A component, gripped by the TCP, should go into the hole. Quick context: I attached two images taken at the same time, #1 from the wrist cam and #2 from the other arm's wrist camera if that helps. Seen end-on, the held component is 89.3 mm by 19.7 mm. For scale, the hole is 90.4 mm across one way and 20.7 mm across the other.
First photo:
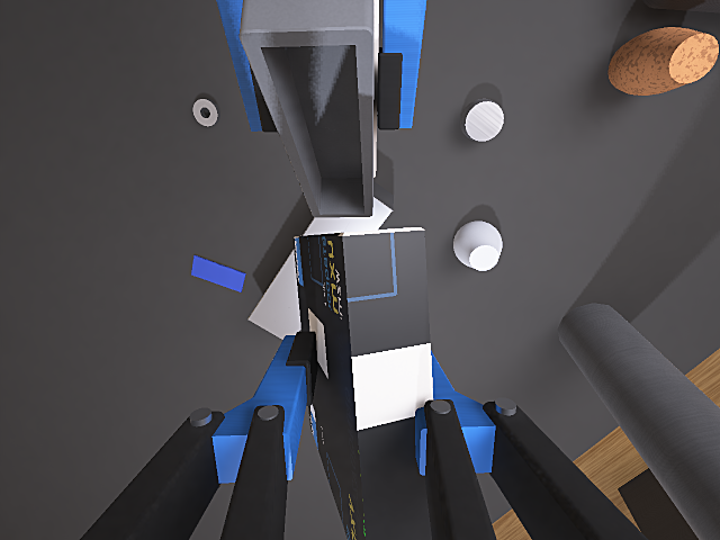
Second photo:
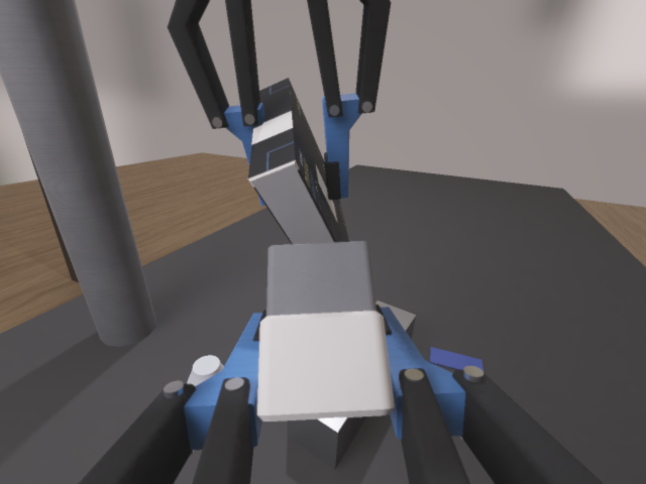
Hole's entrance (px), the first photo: (331, 160)
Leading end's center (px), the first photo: (337, 233)
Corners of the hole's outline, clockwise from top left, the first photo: (260, 47), (355, 44), (364, 214), (320, 214)
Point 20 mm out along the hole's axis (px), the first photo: (330, 215)
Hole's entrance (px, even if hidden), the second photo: (320, 289)
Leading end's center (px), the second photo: (315, 245)
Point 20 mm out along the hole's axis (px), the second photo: (318, 246)
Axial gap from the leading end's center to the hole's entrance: 23.5 mm
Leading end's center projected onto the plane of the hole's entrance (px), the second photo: (317, 294)
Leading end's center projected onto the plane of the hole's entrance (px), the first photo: (338, 171)
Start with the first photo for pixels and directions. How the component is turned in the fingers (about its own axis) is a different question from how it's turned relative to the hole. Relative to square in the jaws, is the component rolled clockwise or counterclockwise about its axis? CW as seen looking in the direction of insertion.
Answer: Clockwise
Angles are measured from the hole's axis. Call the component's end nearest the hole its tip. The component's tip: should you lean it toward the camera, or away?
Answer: away
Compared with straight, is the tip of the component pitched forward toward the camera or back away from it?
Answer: The tip is pitched forward toward the camera.
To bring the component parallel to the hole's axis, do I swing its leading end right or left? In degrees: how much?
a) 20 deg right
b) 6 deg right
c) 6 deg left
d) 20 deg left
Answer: b
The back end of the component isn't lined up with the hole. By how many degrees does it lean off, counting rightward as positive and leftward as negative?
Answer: +6°
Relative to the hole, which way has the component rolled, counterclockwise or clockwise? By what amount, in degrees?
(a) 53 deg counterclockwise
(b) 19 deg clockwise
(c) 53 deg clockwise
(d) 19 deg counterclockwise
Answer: b
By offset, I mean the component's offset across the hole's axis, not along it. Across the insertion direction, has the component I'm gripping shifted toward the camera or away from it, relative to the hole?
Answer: It has shifted away from the camera.
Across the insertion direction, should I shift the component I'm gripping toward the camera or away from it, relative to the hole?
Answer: I should shift it toward the camera.
